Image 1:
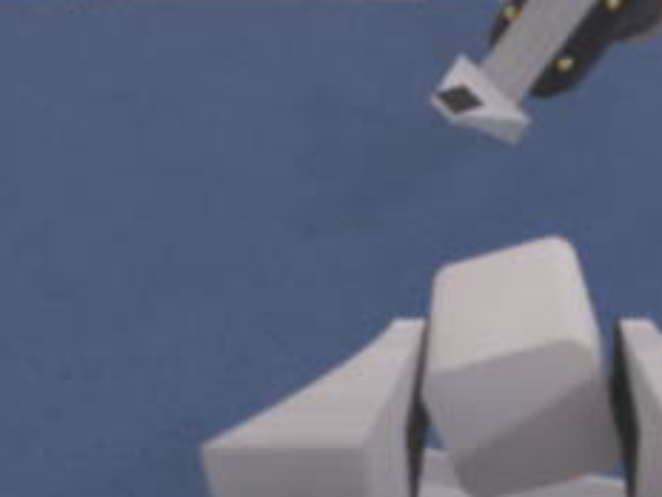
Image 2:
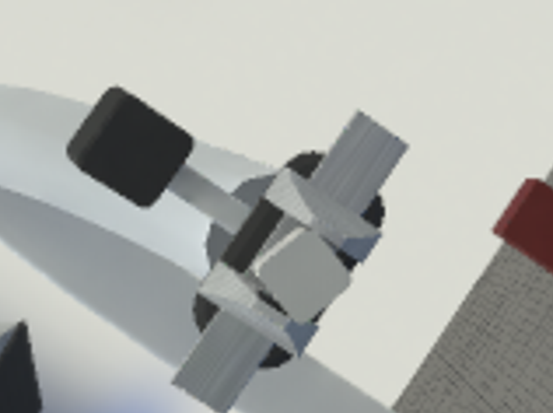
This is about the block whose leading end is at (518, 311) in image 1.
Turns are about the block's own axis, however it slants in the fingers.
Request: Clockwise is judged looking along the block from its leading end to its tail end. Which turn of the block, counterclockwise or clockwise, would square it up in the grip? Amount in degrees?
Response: Counterclockwise, 17 deg

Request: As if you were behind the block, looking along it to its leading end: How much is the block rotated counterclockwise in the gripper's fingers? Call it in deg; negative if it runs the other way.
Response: 17

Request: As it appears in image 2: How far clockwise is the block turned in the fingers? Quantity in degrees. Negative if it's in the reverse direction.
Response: 17
